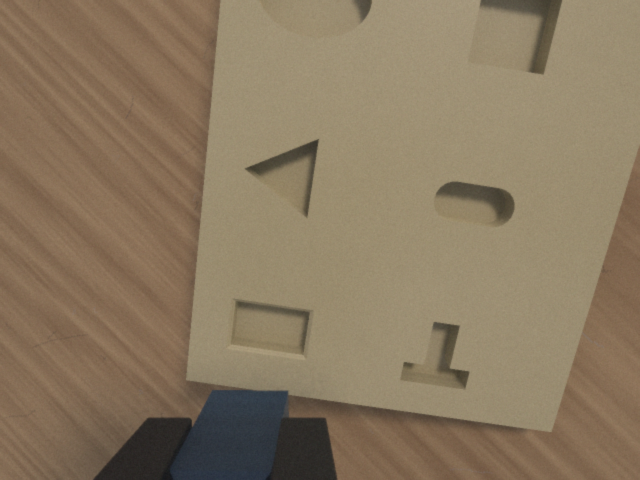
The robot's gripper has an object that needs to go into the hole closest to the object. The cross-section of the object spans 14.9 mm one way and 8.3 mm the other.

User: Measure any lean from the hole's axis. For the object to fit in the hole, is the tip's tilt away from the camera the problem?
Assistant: Yes

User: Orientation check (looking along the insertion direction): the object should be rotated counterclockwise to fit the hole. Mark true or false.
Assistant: False

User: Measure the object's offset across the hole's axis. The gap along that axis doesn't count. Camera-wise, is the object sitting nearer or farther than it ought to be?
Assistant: farther

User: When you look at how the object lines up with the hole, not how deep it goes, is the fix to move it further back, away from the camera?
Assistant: No

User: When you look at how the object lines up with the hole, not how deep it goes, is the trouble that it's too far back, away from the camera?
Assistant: Yes
